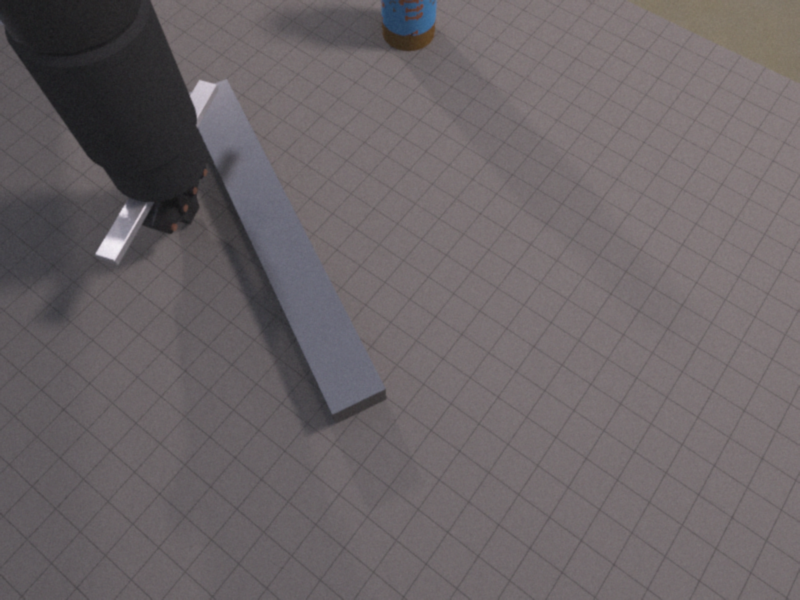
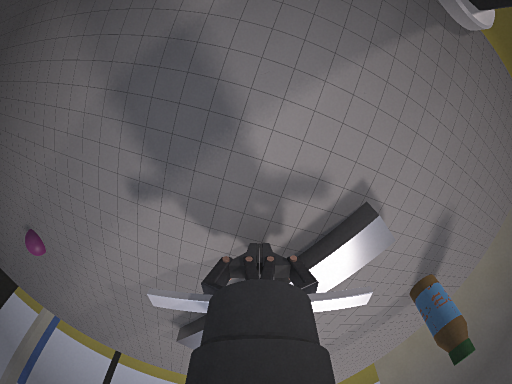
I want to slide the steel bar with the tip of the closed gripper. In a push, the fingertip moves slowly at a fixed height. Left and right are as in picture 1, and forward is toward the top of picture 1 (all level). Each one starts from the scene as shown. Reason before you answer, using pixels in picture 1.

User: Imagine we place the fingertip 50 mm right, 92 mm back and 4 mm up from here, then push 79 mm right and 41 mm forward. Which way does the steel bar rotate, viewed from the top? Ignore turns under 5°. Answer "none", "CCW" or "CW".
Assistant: Center of mass: [275, 234]
Path: [246, 340] to [378, 279]
Looking along the push, its line passes 58 mm right of the center of mass.
Pushing on the right turns it counterclockwise.
Answer: CCW

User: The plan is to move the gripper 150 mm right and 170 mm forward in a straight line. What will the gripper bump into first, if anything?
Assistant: Path of the gripper's tip: [186, 213] to [410, 27]
Height above the table: 4 mm to 4 mm
After 9 mm, a finger hits the steel bar at [215, 165].
Answer: The steel bar

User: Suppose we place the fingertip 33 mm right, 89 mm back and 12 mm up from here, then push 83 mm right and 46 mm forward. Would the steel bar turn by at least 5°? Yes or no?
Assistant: Center of mass: [275, 234]
Path: [215, 329] to [358, 261]
Looking along the push, its line passes 47 mm right of the center of mass.
Pushing on the right turns it counterclockwise.
Answer: Yes
